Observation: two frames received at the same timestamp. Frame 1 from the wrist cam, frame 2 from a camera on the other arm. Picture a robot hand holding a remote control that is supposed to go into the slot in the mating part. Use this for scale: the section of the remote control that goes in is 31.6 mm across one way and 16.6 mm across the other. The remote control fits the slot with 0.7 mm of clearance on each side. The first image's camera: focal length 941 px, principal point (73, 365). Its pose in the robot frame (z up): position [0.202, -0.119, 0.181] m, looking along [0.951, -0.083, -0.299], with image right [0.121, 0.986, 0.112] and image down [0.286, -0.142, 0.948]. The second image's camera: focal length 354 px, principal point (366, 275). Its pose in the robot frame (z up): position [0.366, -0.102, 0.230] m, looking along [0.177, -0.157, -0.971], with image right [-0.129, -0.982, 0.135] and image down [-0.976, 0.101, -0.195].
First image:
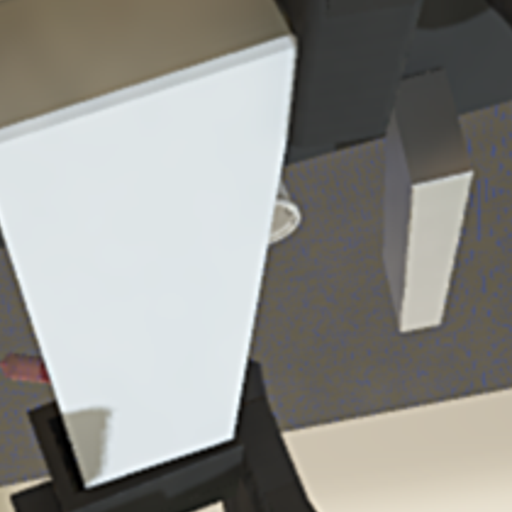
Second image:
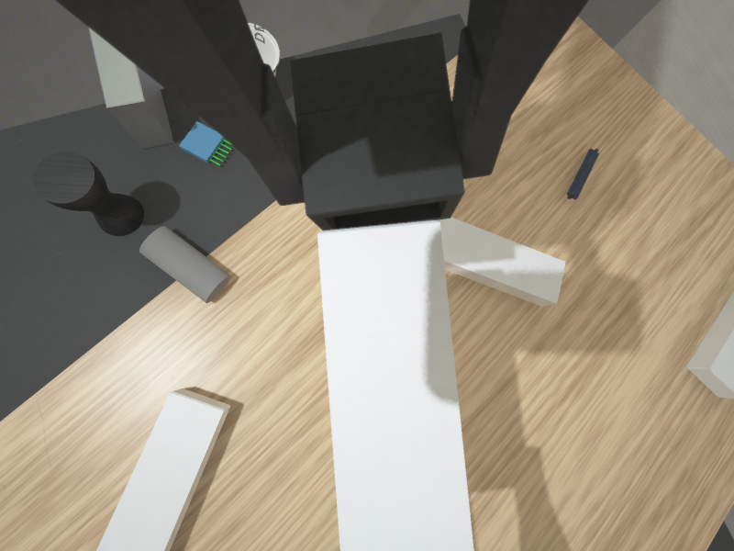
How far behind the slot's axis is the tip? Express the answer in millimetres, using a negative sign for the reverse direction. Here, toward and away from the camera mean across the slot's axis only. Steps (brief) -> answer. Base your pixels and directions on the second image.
The second image: tip at (378, 231), slot at (386, 217)
The first image: tip at (146, 427), slot at (132, 428)
Let g be the gap along the axis, d the offset away from the second image's camera, and s the offset to the right in the second image
s ≈ -2.6 mm
In the second image it looks 3.5 mm out along the axis: 0.97 g + 0.24 d = 3.5
In the first image it looks -0.6 mm out along the axis: 0.31 g + 0.94 d - 0.12 s = -0.6
Solving: g = 4.2 mm, d = -2.4 mm
Final answer: -2.4
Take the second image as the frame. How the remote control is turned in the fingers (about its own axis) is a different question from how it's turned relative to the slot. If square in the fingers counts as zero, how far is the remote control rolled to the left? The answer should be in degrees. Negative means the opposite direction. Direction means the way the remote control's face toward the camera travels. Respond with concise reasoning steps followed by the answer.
Across its tip, its midline runs from (326, 236) to (432, 226)
Square in the fingers, that would run from (325, 234) to (429, 229)
So it's rolled about 13° to the left
Final answer: 13
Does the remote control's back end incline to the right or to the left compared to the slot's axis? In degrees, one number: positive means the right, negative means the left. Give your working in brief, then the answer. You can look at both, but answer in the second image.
Tip at (378, 231)
50 mm back along its center line: (394, 415)
If it were straight, that would be at (401, 414)
The difference has a component of 6.3 px to the left
At about 3.74 px/mm, that's 6.3 / 3.74 = 1.7 mm
Its back end leans asin(1.7 / 50) = 2° that way, so its tip points to the right
Final answer: -2
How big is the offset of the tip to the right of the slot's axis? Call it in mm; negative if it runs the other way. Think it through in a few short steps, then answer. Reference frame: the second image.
Tip at (378, 231), slot at (386, 217)
Gap along the axis ≈ 4.2 mm
Pushed straight in, it lands at (376, 216)
Its miss has a component of 9.2 px to the left
Scale that way ≈ 3.52 px/mm
Offset = 9.2 / 3.52 = 2.6 mm
Final answer: -2.6
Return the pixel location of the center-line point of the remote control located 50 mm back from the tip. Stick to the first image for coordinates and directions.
(137, 328)
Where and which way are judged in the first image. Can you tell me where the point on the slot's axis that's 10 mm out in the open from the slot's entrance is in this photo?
(128, 413)
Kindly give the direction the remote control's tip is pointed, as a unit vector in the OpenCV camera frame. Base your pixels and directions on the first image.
[0.10, 0.38, 0.92]
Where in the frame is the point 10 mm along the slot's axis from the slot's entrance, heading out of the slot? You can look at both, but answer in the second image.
(390, 251)
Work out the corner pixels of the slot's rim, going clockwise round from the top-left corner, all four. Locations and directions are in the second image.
(323, 218), (448, 200), (440, 217), (335, 231)
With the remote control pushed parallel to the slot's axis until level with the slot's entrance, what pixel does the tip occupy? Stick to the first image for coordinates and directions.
(147, 434)
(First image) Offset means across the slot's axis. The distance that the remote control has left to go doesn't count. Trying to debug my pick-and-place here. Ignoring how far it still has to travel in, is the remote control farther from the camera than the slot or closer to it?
Closer
